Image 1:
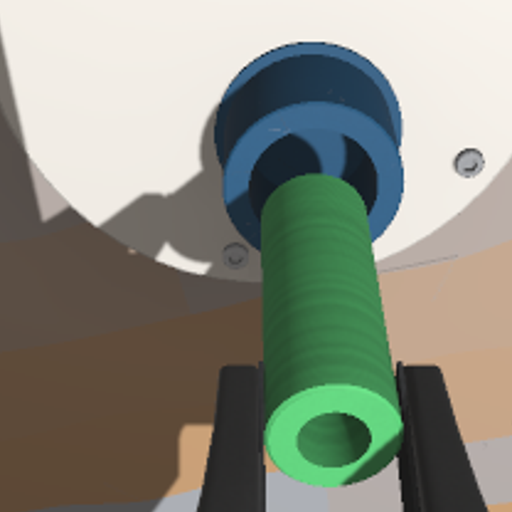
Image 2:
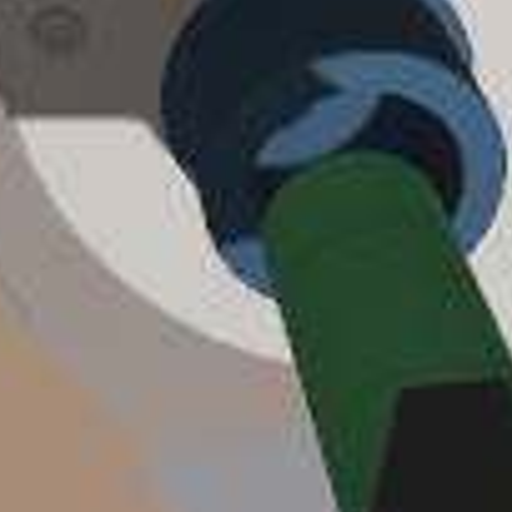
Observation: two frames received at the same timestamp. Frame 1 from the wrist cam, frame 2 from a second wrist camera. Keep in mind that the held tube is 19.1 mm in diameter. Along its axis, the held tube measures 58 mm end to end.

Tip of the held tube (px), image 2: (351, 231)
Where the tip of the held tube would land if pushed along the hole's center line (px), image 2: (337, 192)
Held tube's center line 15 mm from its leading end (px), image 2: (383, 313)
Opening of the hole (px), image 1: (313, 189)
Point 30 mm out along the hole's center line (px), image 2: (423, 353)
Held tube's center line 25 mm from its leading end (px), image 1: (321, 302)
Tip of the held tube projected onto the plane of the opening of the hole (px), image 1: (311, 200)
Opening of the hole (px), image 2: (357, 189)
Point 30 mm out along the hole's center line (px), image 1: (322, 281)
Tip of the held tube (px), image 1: (313, 222)

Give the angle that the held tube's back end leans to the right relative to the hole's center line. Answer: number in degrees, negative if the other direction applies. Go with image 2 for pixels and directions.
0
